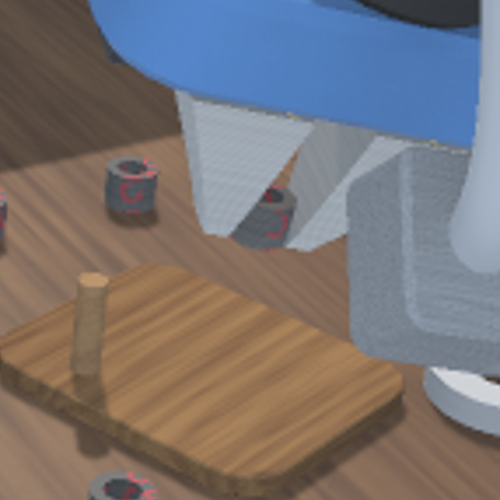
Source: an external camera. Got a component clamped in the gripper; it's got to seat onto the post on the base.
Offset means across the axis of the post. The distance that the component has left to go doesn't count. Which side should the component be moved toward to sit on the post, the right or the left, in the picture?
left

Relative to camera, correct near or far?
Far

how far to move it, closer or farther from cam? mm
farther, 4 mm
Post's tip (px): (93, 279)
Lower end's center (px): (254, 235)
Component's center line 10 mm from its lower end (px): (265, 197)
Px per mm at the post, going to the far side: 2.0
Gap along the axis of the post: 19 mm
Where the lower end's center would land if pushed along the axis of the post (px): (246, 305)
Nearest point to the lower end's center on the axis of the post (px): (99, 210)
